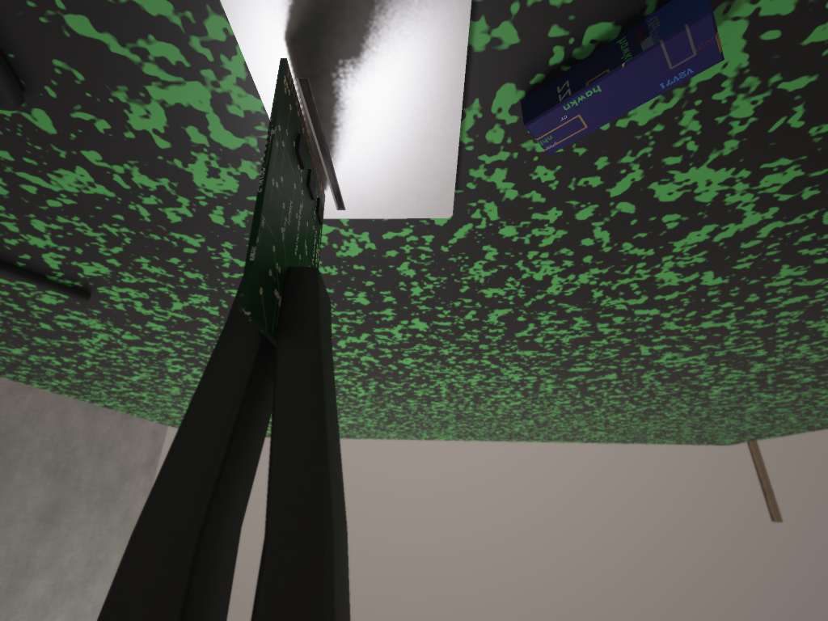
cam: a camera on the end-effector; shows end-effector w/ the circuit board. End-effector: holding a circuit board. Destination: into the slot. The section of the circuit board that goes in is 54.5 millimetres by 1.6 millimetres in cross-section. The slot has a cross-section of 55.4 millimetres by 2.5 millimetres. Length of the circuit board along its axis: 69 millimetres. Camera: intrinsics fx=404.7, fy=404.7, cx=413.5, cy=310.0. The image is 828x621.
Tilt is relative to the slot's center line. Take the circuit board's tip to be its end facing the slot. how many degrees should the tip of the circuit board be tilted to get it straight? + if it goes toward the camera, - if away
-2°

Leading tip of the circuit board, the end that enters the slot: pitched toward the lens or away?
Toward the lens

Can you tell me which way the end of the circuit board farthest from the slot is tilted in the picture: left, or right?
Right

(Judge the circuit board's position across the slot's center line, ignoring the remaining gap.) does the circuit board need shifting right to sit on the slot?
yes

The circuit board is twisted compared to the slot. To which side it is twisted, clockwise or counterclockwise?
Clockwise

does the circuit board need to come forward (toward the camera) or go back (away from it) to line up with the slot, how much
back, 7.5 mm
